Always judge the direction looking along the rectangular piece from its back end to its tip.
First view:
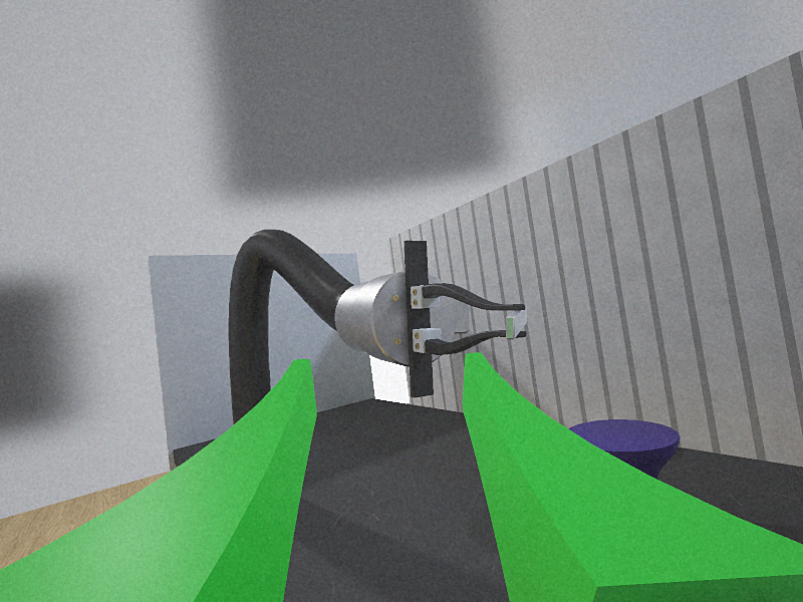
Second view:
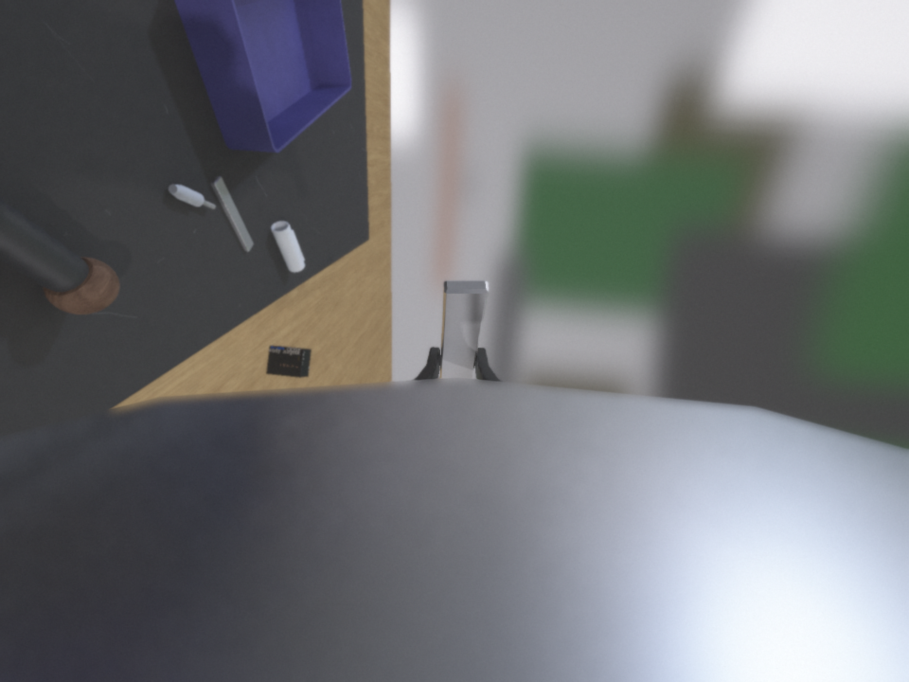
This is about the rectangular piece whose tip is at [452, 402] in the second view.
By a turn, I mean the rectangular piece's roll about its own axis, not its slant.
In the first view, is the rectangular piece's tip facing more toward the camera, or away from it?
Toward
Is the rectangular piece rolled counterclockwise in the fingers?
Yes
